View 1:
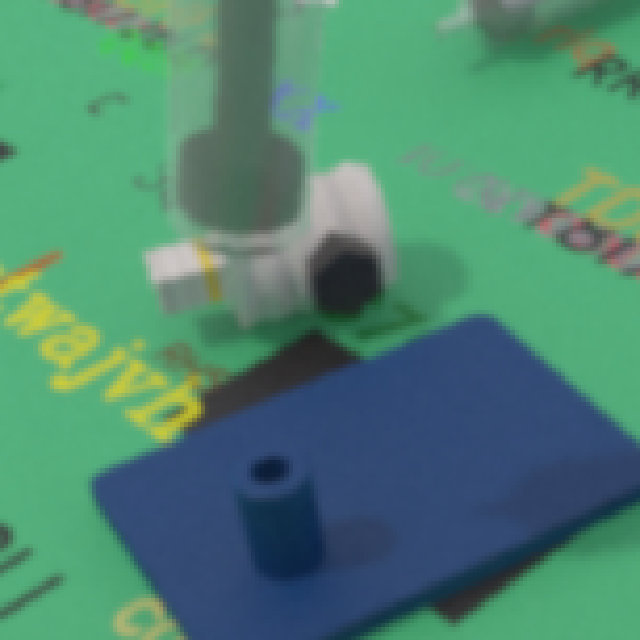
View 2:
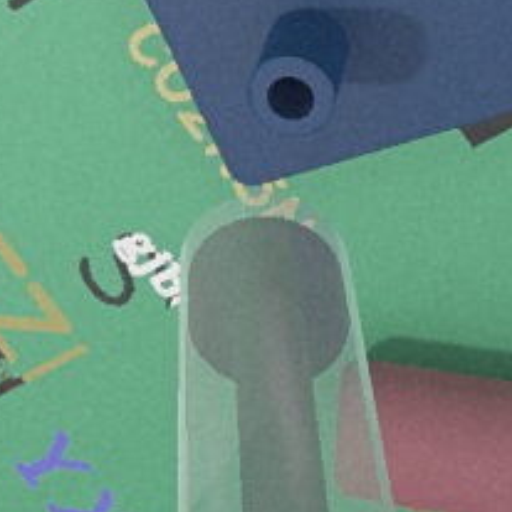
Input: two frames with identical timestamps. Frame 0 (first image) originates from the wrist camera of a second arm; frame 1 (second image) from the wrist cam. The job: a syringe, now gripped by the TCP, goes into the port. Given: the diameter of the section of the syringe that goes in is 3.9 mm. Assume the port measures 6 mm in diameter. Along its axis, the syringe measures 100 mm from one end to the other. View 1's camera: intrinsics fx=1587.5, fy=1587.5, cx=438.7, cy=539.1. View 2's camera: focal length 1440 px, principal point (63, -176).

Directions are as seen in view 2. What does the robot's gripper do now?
Swing the syringe's rear end 12.3° left, pivoting on its tip. Shift the syringe 1.2 mm away from the camera. Then guide it straight in.
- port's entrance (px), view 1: (270, 470)
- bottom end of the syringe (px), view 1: (236, 304)
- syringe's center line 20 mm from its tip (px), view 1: (241, 164)
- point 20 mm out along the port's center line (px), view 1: (243, 351)
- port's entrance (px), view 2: (290, 98)
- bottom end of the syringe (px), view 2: (257, 198)
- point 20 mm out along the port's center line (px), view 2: (264, 177)
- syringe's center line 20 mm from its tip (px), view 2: (267, 315)
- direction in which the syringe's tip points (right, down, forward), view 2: [0.08, -0.30, 0.95]
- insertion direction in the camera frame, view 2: [0.29, -0.27, 0.92]
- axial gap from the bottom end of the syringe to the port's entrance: 26.6 mm
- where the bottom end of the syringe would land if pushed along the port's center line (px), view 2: (292, 90)
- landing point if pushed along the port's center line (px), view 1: (271, 464)
